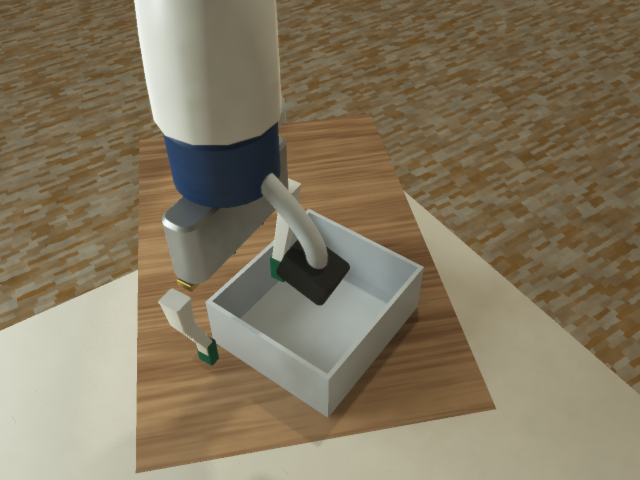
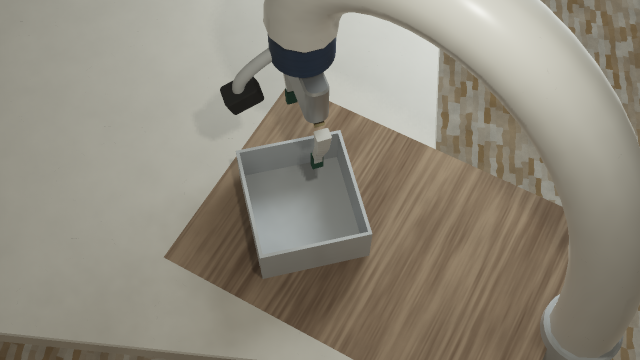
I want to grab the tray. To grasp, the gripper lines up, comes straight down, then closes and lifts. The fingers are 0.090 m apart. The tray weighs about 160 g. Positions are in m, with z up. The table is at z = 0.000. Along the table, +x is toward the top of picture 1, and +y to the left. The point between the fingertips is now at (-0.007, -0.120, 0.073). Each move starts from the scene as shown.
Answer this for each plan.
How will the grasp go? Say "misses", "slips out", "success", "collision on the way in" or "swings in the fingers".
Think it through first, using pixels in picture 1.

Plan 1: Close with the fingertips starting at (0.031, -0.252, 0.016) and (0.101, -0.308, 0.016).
Open fingertips: (396, 320) and (446, 264)
Their height above the table: 0.016 m
Way in: a finger hits the tray at (402, 292).
Answer: collision on the way in

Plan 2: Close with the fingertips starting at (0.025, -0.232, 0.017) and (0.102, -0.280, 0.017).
Open fingertips: (376, 324) and (418, 263)
Their height above the table: 0.017 m
Way in: clear.
The fingers overlap it by 0.042 m from their tips.
Width at the pads: 0.004 m
Once gripped, the pads press on it head-on.
Weight: about 160 g
Center of mass: (317, 310), 0.086 m horizontally from the middle of where it's gripped
The pads can hold that.
Answer: success

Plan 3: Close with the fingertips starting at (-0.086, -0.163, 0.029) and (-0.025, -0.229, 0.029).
Open fingertips: (297, 428) and (377, 363)
Their height above the table: 0.029 m
Way in: clear.
The fingers overlap it by 0.029 m from their tips.
They meet a corner or a slope.
That's too steep for friction to hold.
Answer: slips out
